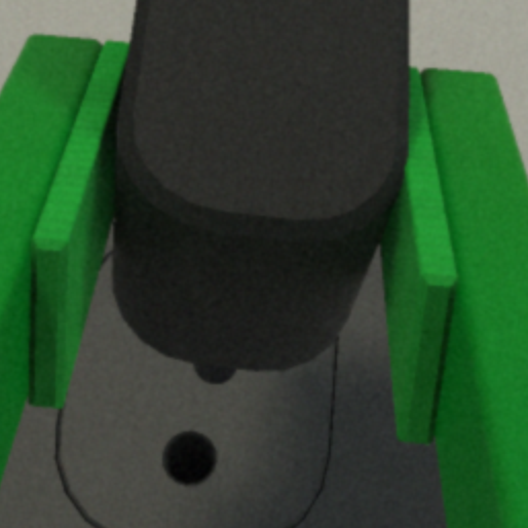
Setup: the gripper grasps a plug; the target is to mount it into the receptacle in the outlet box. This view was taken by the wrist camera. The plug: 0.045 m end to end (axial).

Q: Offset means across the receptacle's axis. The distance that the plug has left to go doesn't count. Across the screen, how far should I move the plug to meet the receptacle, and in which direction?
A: 3.7 mm to the left
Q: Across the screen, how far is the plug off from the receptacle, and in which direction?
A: 3.7 mm to the right
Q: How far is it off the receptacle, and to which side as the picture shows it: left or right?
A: 3.7 mm to the right
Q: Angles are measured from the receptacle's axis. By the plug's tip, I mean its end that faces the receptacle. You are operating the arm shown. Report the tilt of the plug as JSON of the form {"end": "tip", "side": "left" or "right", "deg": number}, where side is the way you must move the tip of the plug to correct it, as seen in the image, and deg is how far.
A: {"end": "tip", "side": "right", "deg": 6}
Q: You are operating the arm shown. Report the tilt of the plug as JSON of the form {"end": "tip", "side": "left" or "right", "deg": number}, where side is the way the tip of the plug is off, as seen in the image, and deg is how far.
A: {"end": "tip", "side": "left", "deg": 6}
